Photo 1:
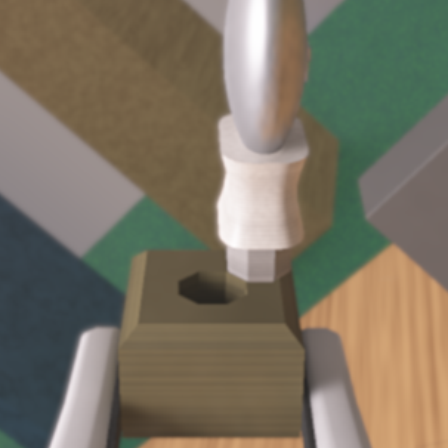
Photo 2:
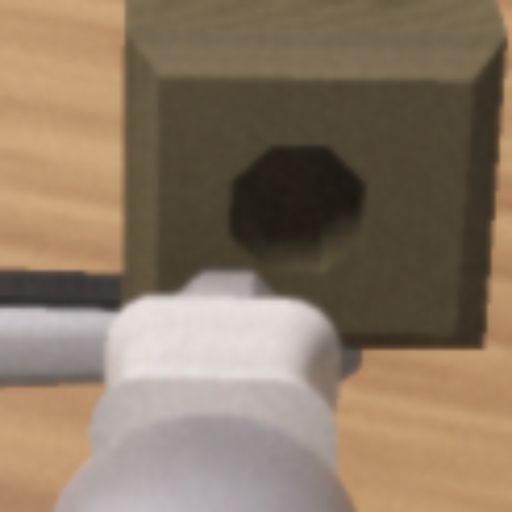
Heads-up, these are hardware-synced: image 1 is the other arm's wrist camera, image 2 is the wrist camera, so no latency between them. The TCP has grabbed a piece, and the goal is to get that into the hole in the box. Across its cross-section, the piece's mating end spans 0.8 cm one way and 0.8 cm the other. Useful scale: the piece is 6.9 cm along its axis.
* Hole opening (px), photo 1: [212, 287]
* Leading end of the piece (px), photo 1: [258, 265]
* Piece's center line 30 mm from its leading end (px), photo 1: [265, 42]
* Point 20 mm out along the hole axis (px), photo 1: [212, 149]
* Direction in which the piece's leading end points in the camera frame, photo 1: [0.00, 0.88, 0.47]
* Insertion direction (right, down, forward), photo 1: [0.00, 0.91, 0.41]
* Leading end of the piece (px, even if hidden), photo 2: [228, 324]
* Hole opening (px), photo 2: [297, 209]
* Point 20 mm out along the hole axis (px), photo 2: [310, 337]
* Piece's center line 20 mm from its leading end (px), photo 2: [211, 466]
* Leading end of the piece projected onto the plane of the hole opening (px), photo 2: [226, 288]
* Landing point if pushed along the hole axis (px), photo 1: [257, 304]
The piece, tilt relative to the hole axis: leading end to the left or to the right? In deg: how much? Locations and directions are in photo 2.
Right, 3.8°
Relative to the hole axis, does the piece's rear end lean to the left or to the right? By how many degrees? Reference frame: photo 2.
Left, 3.8°
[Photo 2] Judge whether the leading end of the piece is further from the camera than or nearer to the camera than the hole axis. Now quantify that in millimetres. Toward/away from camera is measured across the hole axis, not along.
Further, 5.5 mm
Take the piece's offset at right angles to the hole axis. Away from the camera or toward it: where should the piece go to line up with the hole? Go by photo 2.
Toward it
